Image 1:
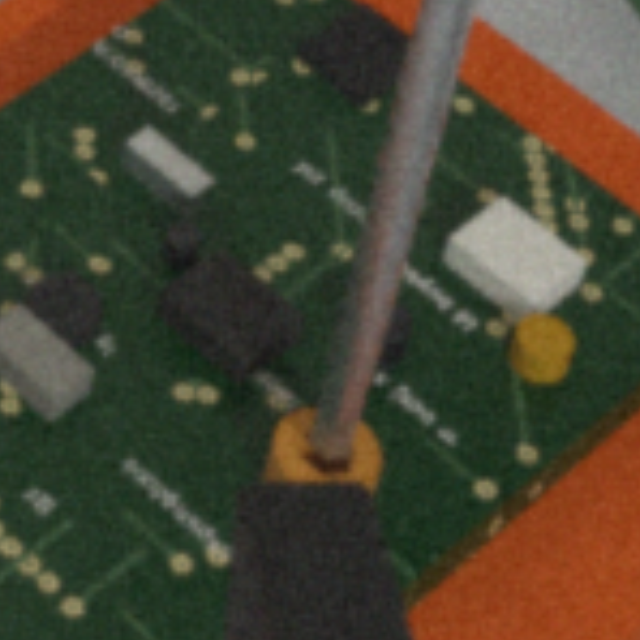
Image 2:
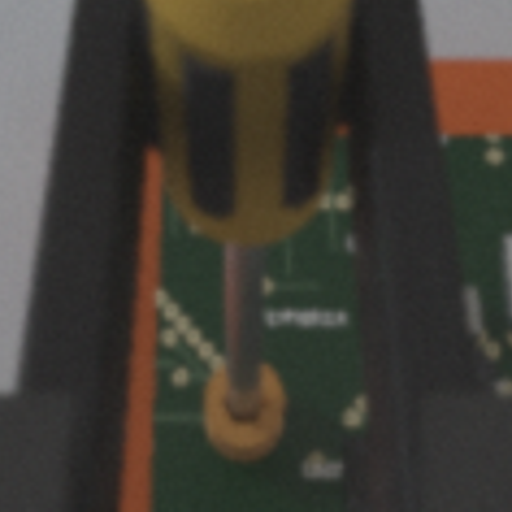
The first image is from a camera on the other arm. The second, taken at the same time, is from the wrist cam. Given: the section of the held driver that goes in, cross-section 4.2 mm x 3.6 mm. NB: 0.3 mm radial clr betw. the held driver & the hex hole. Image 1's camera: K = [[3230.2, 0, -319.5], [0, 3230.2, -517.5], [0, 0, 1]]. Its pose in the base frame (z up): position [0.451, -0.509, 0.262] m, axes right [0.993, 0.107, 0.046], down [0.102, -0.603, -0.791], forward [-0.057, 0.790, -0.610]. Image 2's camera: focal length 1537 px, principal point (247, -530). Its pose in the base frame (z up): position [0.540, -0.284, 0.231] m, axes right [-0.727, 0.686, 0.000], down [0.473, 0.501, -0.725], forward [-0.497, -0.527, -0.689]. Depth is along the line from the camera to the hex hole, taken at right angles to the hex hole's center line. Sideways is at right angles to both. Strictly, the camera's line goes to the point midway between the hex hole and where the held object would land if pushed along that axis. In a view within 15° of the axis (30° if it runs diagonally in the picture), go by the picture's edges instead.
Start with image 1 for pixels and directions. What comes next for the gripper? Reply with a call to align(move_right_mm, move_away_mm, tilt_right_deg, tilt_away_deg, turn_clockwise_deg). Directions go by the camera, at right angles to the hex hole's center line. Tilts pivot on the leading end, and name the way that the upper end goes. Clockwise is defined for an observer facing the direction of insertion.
align(0.0, 0.0, 0, 0, 0)
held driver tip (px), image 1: (330, 442)
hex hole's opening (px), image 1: (327, 451)
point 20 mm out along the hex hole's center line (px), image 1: (366, 309)
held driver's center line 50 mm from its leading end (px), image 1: (433, 59)
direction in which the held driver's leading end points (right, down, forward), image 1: [-0.04, 0.79, 0.61]
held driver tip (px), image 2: (244, 398)
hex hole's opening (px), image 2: (244, 401)
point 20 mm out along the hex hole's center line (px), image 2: (244, 347)
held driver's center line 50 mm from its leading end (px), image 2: (245, 241)
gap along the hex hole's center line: 0.0013 m
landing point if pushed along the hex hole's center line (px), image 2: (244, 401)
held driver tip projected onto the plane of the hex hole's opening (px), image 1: (327, 451)
